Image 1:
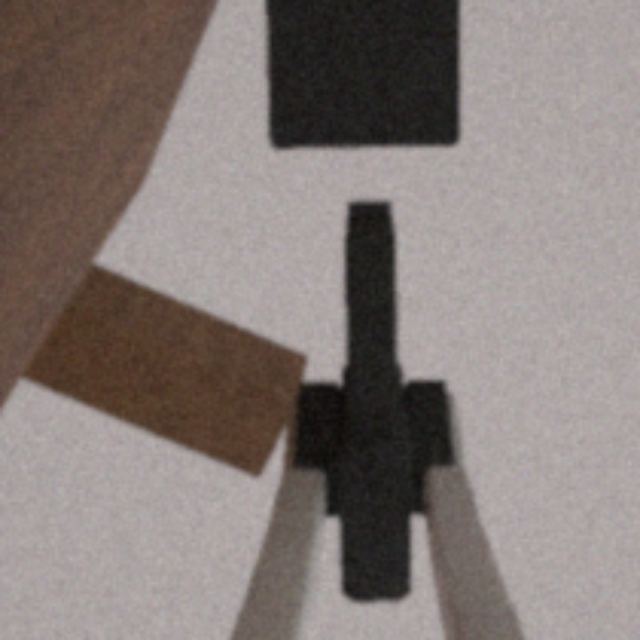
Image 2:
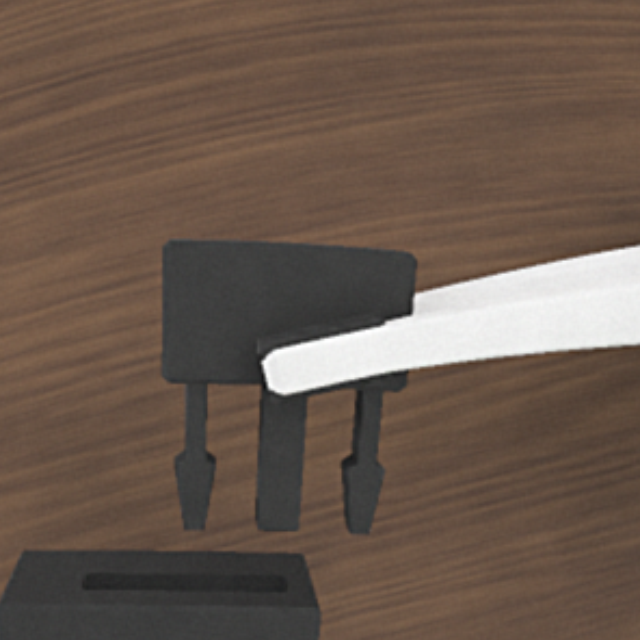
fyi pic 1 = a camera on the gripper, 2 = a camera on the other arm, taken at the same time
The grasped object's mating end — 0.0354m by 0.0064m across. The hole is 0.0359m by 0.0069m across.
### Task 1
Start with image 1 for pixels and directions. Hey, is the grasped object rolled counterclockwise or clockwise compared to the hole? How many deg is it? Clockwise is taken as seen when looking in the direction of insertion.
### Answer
0 degrees

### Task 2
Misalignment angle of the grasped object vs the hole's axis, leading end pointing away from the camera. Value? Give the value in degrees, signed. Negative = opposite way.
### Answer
0

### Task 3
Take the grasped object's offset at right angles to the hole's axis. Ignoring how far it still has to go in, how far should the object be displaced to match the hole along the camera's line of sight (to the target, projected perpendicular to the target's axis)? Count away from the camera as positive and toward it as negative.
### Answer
+15.7 mm

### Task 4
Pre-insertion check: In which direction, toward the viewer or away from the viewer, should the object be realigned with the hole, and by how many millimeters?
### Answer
Away from the viewer, 15.7 mm

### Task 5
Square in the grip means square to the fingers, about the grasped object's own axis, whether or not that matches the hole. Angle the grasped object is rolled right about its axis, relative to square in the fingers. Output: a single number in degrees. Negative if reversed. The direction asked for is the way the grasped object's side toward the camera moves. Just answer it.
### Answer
0
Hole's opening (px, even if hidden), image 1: [382, 132]
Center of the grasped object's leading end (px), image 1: [369, 217]
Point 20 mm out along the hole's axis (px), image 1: [384, 266]
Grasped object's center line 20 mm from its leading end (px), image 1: [372, 360]
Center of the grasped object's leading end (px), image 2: [276, 525]
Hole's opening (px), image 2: [184, 582]
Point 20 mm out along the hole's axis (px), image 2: [185, 472]
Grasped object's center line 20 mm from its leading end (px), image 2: [282, 412]
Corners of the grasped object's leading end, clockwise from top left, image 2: [184, 517], [363, 521], [370, 535], [183, 530]
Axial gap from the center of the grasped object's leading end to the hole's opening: 10.1 mm
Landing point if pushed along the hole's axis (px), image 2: [273, 578]
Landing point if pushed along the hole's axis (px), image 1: [368, 143]
